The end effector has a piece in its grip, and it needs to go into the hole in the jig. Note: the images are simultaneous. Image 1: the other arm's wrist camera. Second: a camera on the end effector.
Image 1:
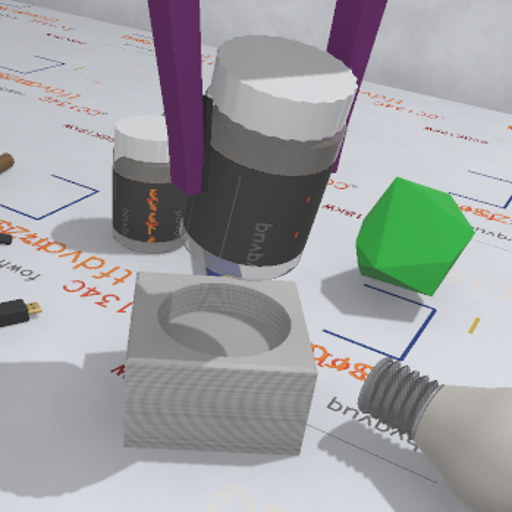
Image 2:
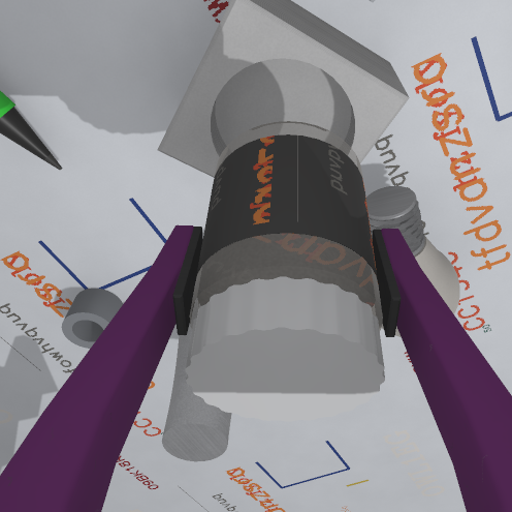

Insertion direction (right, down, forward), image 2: [-0.01, -0.54, 0.84]
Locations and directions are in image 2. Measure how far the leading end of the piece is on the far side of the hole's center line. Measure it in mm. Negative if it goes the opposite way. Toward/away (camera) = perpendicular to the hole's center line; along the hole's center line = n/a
1.1
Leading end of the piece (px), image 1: (240, 243)
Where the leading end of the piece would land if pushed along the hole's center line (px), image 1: (230, 317)
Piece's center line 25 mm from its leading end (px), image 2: (287, 236)
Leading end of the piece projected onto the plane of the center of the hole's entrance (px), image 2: (289, 133)
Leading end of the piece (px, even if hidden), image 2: (289, 177)
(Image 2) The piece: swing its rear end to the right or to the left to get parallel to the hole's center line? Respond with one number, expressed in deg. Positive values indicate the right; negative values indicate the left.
0
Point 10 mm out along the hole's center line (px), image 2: (282, 142)
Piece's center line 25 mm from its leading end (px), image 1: (255, 186)
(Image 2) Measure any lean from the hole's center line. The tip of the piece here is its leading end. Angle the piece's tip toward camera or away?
away
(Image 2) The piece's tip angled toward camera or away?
toward
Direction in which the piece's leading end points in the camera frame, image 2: [0.00, -0.70, 0.71]
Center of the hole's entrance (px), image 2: (283, 130)
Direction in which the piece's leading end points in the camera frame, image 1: [-0.18, 0.68, 0.71]
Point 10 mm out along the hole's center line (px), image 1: (226, 295)
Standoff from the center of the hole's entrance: 33.2 mm
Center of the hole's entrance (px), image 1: (224, 317)
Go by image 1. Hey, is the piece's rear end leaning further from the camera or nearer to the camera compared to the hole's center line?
Nearer
